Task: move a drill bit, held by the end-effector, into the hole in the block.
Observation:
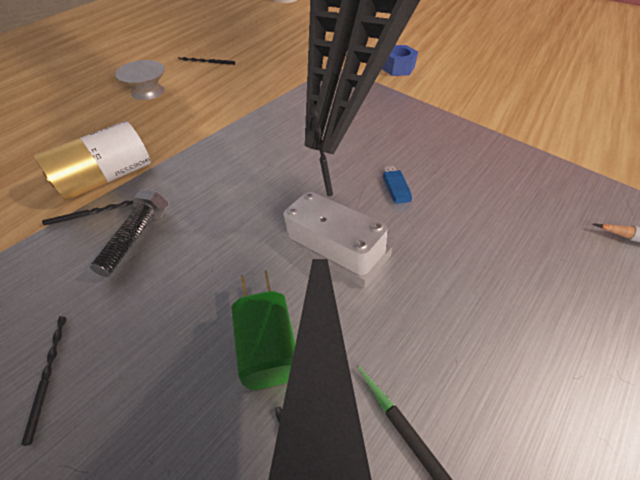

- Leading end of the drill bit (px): [330, 194]
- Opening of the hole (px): [322, 219]
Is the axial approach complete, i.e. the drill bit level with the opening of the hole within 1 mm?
No
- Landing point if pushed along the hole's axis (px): [331, 208]
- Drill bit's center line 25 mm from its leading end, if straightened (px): [327, 158]
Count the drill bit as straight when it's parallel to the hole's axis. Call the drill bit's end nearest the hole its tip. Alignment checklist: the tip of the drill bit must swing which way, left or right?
left
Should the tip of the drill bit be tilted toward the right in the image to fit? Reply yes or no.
no
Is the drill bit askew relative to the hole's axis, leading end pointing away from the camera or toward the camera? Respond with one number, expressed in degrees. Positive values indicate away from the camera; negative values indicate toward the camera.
+6
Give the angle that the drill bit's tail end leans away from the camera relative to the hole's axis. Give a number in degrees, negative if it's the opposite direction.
-6
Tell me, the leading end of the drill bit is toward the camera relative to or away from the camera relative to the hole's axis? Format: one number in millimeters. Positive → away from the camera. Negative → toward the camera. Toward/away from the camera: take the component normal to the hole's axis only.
+9
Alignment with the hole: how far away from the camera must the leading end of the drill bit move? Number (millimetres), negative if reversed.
-9
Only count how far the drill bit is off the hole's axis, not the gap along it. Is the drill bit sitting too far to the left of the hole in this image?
No
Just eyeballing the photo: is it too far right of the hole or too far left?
It's too far right.
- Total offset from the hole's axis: 10 mm
